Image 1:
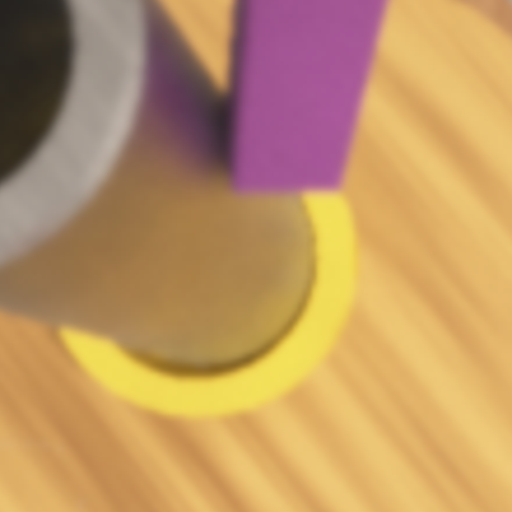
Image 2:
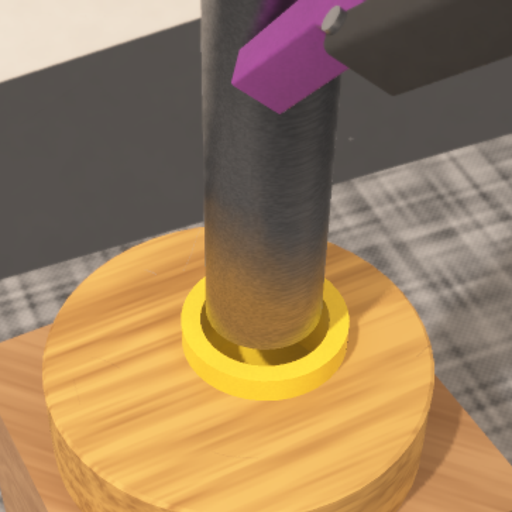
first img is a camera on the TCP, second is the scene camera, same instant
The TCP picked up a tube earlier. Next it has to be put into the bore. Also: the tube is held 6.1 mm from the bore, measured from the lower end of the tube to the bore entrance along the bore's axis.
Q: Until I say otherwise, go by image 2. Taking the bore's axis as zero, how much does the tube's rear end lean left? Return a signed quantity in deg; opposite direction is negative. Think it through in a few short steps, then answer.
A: Leading end at [263, 306]
50 mm back along its center line: [268, 149]
If it were straight, that would be at [268, 149]
The difference has a component of 0.3 px right
At about 4.59 px/mm, that's 0.3 / 4.59 = 0.1 mm
Its rear end leans asin(0.1 / 50) = 0° that way
Answer: 0
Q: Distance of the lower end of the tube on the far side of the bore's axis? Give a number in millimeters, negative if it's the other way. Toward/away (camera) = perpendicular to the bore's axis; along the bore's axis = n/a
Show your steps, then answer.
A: Leading end at [263, 306], bore at [264, 317]
Gap along the axis ≈ 6.1 mm
Pushed straight in, it lands at [262, 322]
Its miss has a component of 5.4 px towards the camera
Scale that way ≈ 2.9 px/mm
Offset = 5.4 / 2.9 = 1.9 mm
Answer: -1.9
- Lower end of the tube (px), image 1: [203, 255]
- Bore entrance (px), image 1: [196, 259]
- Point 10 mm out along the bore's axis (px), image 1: [184, 251]
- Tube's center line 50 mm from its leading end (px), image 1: [135, 207]
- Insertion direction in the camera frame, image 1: [0.21, 0.01, 0.98]
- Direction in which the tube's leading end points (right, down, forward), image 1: [0.20, 0.01, 0.98]
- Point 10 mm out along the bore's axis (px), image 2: [265, 289]
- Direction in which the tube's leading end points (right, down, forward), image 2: [0.07, 0.67, 0.74]
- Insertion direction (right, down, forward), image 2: [0.07, 0.67, 0.74]
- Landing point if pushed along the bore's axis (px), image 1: [210, 259]
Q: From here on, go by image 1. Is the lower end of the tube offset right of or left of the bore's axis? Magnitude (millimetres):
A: Right, 1.9 mm
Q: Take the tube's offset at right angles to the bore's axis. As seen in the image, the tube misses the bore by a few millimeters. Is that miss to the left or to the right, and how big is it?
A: To the right, 1.9 mm
